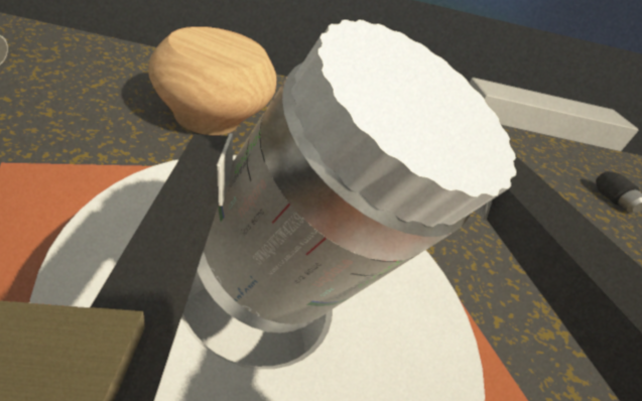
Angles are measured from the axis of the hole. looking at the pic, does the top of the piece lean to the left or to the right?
right

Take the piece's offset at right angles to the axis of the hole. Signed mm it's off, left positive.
0.7 mm

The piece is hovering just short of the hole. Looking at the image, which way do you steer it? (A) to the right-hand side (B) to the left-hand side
A

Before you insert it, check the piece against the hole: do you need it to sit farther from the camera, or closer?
Farther

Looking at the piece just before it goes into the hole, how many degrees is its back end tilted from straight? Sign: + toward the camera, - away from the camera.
+10°

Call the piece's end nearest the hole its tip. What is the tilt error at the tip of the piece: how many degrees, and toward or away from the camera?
10° away from the camera
